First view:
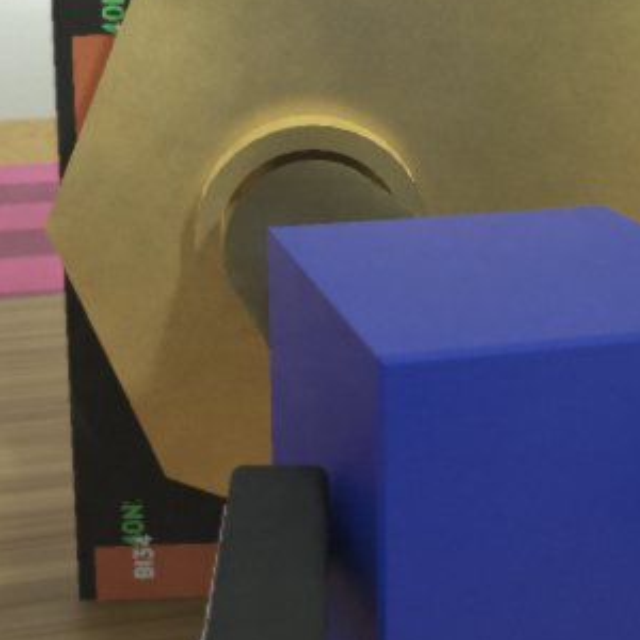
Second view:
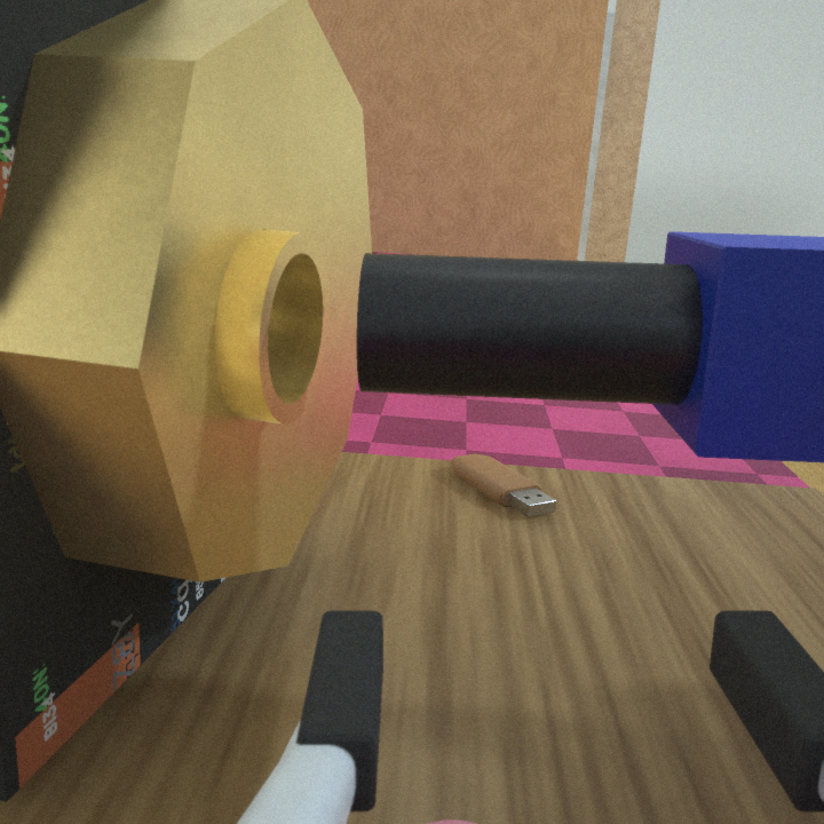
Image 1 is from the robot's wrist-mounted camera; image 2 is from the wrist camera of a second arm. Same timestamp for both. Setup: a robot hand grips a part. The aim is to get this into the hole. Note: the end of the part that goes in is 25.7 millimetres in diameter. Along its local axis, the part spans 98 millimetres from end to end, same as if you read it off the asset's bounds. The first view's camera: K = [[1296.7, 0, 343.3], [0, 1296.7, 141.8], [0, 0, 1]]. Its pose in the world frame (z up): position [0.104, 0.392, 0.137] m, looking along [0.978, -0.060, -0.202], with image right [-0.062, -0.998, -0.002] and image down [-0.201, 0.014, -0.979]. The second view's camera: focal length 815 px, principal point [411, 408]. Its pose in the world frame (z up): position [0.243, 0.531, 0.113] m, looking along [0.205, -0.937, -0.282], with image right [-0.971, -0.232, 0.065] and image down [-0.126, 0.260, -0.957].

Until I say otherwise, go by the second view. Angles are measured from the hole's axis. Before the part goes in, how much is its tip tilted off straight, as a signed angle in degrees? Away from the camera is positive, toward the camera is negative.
-10°
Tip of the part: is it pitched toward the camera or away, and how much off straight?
Toward, 10°
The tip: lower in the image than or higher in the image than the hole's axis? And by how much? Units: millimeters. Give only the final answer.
Higher, 2.6 mm
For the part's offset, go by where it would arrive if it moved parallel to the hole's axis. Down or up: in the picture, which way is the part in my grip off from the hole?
up
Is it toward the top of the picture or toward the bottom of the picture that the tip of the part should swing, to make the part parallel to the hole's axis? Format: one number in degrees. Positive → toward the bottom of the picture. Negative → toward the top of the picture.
-4
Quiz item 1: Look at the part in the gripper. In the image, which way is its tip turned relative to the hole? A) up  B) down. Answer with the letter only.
B
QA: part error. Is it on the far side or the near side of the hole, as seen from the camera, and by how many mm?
Near side, 1.2 mm
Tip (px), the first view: [311, 246]
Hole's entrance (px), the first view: [312, 240]
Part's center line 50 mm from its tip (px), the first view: [414, 356]
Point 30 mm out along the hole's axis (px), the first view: [321, 302]
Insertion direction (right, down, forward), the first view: [-0.06, -0.20, 0.98]
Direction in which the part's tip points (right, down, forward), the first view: [-0.25, -0.16, 0.96]
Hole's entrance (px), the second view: [297, 329]
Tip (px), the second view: [364, 323]
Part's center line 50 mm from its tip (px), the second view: [634, 333]
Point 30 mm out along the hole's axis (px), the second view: [451, 346]
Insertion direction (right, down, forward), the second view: [-0.97, -0.13, 0.21]
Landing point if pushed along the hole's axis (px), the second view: [296, 315]
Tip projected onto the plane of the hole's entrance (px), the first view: [308, 222]
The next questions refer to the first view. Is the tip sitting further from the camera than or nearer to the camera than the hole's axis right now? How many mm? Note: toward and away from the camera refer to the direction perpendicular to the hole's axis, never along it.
Nearer, 2.9 mm
